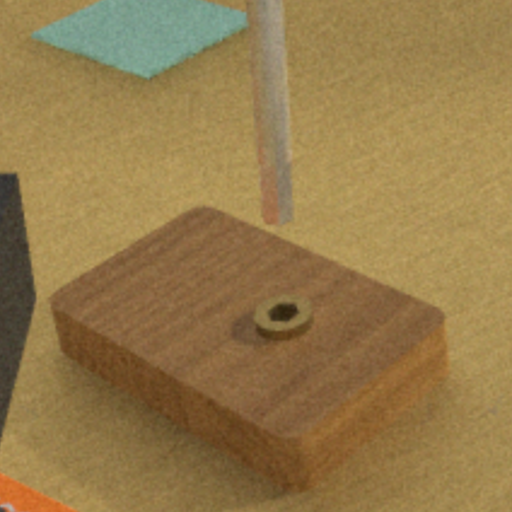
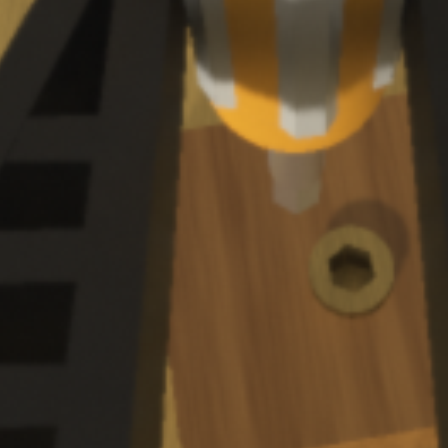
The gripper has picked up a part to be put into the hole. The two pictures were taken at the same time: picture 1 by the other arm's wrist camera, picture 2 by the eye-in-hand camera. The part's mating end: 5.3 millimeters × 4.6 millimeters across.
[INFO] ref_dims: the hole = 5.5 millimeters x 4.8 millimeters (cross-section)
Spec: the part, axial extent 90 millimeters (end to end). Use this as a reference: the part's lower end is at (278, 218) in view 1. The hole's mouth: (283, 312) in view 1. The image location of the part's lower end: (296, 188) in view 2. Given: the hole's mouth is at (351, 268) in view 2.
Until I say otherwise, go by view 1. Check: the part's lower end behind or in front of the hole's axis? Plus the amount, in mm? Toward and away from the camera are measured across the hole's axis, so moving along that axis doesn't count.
in front, 5.6 mm

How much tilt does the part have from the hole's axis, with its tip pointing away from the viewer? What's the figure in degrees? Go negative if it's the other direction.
-4

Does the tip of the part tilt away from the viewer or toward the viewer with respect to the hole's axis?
toward

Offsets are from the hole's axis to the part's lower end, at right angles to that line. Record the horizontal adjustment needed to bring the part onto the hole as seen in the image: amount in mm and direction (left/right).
1.5 mm left

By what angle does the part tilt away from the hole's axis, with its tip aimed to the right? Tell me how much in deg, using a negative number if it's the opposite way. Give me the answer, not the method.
-5

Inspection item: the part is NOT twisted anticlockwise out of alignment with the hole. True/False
True

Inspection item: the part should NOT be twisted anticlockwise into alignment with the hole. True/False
False
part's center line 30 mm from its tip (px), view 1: (266, 31)
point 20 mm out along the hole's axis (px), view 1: (265, 204)
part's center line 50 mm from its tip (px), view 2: (294, 24)
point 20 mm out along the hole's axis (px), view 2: (353, 206)
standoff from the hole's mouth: 20.7 mm
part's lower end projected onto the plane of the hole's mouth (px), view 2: (300, 254)
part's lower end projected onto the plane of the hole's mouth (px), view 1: (295, 331)
